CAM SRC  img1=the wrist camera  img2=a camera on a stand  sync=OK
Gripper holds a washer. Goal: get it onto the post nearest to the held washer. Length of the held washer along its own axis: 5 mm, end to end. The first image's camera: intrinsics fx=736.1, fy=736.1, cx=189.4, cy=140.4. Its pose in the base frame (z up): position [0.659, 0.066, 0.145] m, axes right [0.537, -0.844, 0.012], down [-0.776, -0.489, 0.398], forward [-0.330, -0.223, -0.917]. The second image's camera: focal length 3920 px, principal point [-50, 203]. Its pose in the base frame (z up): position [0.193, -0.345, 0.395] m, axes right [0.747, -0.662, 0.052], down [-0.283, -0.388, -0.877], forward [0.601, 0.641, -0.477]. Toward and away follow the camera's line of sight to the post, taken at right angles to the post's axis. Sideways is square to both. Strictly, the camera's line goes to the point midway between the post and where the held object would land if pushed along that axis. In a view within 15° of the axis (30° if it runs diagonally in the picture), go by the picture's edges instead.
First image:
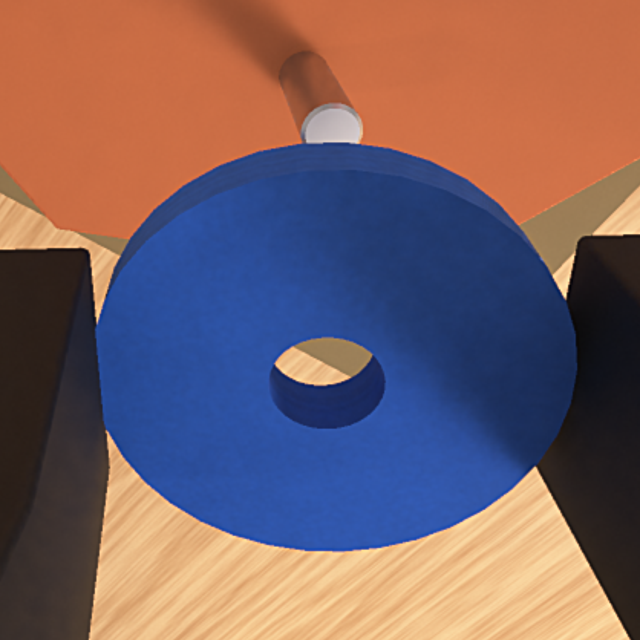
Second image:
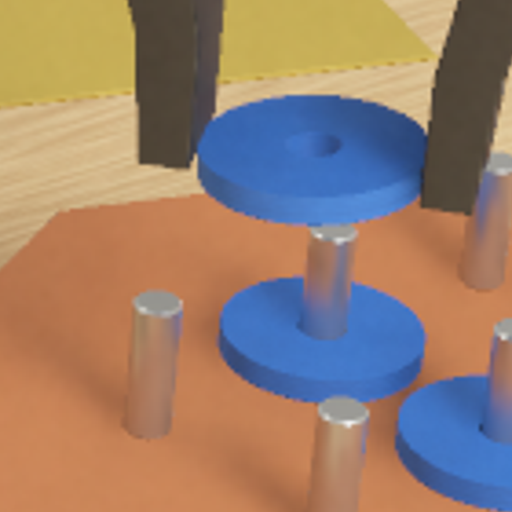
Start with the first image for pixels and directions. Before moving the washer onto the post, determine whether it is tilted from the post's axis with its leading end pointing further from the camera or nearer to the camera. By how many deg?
Further, 2°
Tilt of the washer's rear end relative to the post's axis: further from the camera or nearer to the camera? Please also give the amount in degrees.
Nearer, 2°
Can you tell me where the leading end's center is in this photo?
[320, 342]
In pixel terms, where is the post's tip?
[332, 133]
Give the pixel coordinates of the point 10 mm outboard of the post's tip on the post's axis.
[347, 163]
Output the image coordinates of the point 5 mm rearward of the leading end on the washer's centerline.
[326, 382]
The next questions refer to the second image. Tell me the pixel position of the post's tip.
[343, 408]
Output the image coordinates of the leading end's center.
[313, 173]
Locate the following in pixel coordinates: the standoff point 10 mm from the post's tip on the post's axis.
[349, 358]
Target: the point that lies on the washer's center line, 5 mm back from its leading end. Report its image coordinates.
[313, 146]
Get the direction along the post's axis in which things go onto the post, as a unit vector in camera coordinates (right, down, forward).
[-0.05, 0.88, 0.48]
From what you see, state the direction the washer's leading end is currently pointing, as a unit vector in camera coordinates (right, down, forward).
[0.03, 0.89, 0.45]
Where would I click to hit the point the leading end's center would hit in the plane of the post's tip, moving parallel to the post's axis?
[288, 401]
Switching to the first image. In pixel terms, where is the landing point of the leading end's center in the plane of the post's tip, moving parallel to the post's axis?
[266, 141]
